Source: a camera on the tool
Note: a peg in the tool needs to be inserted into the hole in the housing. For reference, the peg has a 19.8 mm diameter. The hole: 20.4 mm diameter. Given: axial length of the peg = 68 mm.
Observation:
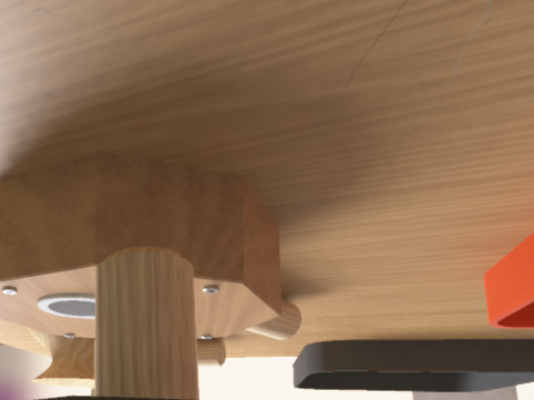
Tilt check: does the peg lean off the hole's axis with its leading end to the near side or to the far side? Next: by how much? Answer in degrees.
2° to the far side
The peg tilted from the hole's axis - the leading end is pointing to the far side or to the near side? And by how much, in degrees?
2° to the far side
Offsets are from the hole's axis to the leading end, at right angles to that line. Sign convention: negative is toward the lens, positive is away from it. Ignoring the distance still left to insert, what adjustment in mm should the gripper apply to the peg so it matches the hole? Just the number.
53
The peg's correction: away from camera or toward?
Away from the camera.
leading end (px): [143, 261]
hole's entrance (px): [80, 308]
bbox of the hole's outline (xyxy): [47, 300, 113, 316]
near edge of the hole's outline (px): [79, 300]
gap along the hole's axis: 2 mm
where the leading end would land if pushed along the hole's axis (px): [144, 250]
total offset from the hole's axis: 55 mm
